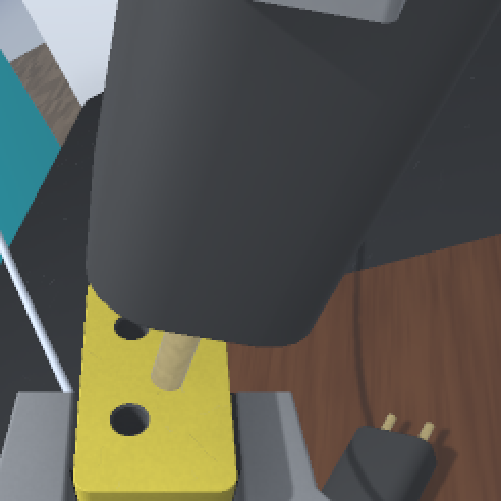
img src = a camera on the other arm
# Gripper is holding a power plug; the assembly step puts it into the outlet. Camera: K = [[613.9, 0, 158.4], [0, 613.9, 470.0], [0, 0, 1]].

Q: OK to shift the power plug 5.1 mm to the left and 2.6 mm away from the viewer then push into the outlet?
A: Not yet. Swing the power plug's back end 14° to the left and 4° toward the viewer, pivoting on its tip. Then make that move, and guide it straight in.
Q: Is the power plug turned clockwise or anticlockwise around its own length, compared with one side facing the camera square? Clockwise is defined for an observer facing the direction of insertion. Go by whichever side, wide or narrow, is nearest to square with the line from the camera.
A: anticlockwise
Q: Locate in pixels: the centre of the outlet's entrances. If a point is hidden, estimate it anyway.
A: (130, 370)
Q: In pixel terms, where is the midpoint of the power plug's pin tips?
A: (164, 331)
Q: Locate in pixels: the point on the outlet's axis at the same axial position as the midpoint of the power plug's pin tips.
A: (128, 318)
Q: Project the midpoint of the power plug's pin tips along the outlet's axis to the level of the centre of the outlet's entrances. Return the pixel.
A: (163, 383)
